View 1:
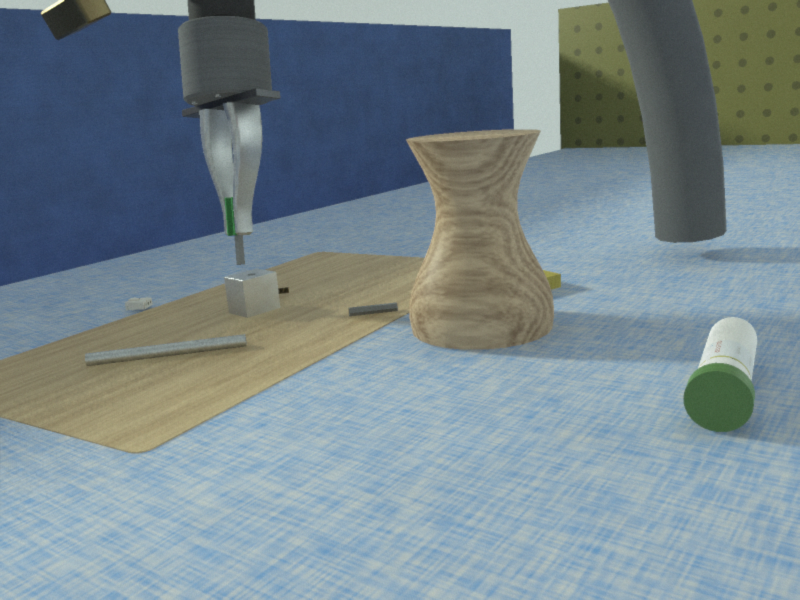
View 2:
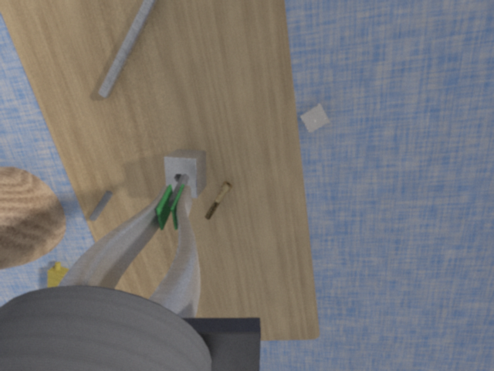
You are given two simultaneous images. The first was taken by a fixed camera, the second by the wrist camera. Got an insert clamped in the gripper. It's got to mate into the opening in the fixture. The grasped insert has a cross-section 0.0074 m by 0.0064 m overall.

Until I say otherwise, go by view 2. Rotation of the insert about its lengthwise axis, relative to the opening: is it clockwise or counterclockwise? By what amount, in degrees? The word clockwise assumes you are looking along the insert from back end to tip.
Unclear from this view: probably between 3° counterclockwise and 31° counterclockwise. I'd look again from closer, or from another side.
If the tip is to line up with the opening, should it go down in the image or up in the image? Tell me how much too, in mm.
3.4 mm down
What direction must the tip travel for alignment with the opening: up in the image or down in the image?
Down
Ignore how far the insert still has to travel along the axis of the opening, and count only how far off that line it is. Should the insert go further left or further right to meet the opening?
left
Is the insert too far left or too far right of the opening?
right
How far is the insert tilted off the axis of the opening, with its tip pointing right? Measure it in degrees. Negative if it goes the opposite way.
-7
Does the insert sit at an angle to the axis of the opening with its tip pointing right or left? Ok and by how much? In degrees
7° left
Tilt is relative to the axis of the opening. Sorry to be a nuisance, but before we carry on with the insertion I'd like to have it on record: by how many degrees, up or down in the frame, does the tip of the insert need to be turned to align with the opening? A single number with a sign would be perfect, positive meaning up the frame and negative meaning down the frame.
-8°
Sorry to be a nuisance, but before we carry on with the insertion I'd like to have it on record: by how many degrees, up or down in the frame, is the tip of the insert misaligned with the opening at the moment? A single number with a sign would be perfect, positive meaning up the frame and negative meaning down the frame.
+8°
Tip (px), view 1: [240, 264]
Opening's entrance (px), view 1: [251, 274]
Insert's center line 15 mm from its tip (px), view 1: [239, 246]
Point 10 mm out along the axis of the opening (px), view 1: [249, 262]
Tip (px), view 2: [184, 177]
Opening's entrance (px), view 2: [178, 178]
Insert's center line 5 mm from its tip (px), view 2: [183, 180]
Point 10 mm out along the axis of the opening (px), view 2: [174, 182]
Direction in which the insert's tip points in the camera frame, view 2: [0.00, -0.48, 0.88]
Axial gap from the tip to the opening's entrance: 8.4 mm
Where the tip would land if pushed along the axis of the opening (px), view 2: [188, 174]
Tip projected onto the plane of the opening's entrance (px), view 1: [242, 274]
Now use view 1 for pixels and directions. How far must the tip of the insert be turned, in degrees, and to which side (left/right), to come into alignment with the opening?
3 degrees, right
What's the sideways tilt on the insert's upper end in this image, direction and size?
Right, 3°
